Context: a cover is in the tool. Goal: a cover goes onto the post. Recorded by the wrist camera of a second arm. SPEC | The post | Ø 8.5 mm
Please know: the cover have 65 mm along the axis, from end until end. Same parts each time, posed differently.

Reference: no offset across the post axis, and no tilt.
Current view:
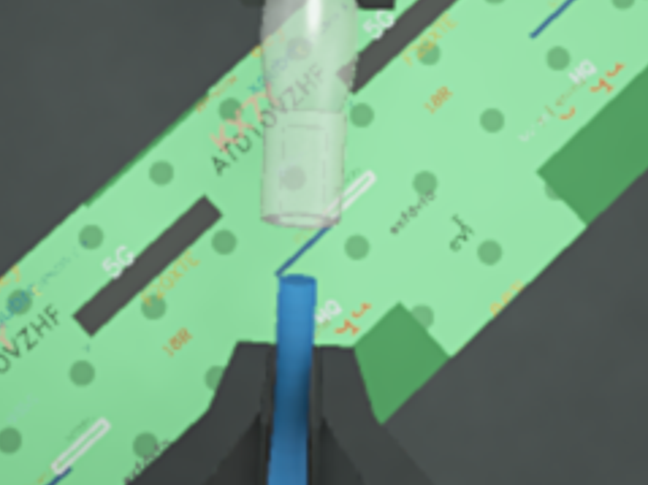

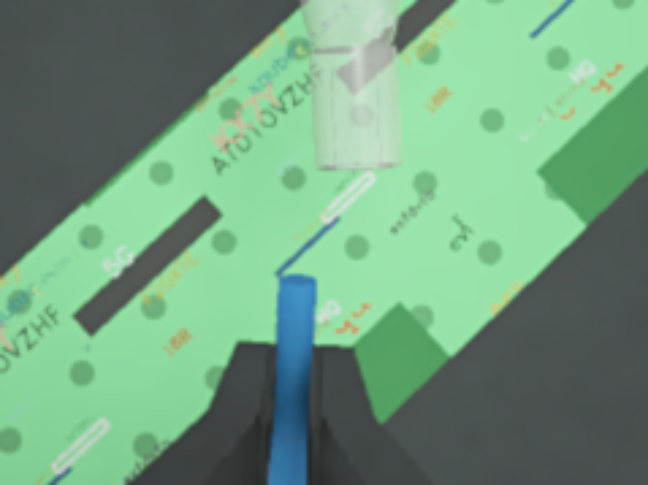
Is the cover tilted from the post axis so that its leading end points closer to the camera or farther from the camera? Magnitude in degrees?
1 degree closer

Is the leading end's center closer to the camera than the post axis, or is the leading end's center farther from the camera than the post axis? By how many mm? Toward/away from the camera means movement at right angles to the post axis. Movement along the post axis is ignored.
6.3 mm closer

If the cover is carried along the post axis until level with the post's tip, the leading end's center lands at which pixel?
(351, 291)

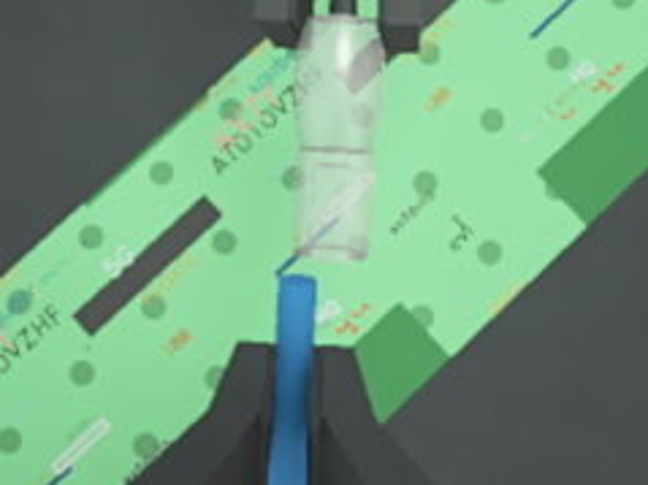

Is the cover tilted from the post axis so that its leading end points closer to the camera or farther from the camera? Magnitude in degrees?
0 degrees

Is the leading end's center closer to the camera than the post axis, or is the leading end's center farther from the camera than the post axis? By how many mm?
6.8 mm farther

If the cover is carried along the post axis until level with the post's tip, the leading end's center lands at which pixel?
(329, 272)

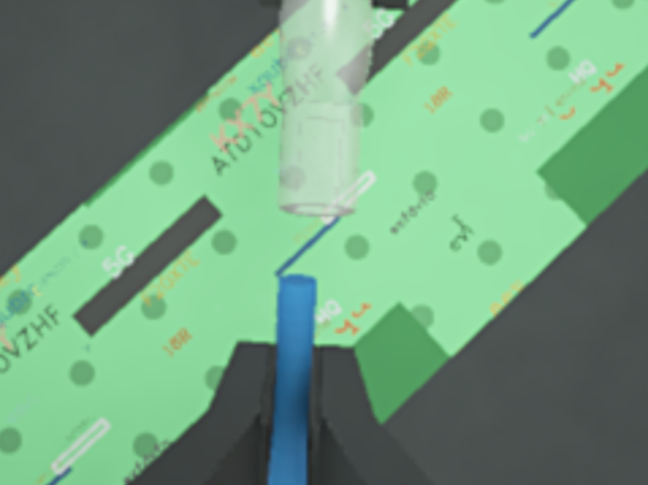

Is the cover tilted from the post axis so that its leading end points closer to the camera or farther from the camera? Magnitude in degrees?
0 degrees

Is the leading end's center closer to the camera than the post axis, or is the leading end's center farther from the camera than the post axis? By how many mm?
4.0 mm farther

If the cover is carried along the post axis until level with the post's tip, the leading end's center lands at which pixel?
(313, 274)

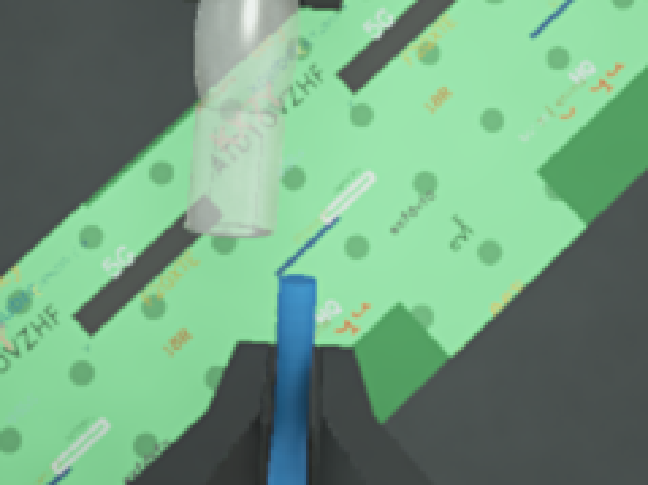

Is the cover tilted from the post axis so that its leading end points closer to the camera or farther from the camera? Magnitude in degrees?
3 degrees closer

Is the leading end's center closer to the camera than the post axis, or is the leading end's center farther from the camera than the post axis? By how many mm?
9.0 mm closer

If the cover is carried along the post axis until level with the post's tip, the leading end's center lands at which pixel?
(228, 291)
